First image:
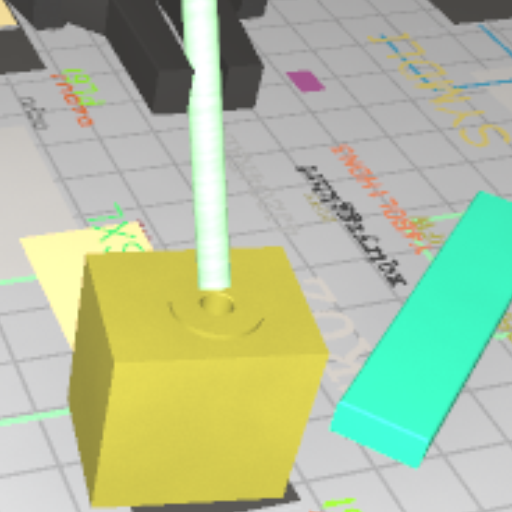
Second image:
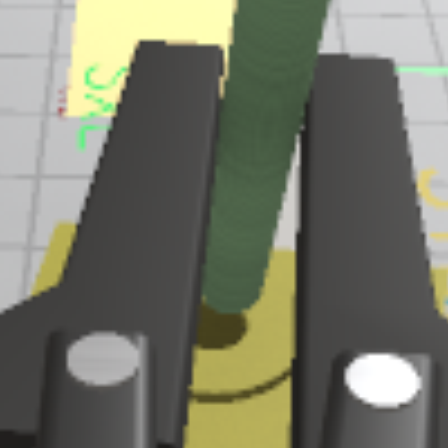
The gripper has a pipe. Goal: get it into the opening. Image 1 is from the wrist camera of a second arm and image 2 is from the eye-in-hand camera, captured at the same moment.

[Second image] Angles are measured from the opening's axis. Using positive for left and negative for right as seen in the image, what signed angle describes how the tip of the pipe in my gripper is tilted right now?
2.0°
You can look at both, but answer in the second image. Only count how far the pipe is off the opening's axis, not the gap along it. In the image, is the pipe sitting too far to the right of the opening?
Yes
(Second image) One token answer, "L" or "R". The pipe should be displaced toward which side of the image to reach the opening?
L
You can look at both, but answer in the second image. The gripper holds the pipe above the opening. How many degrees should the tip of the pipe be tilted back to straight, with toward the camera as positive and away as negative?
+30.7°
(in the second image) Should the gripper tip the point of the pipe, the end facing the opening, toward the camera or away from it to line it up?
Toward the camera
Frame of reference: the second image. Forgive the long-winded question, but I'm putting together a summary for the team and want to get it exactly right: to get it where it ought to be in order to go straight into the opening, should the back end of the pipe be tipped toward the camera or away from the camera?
Away
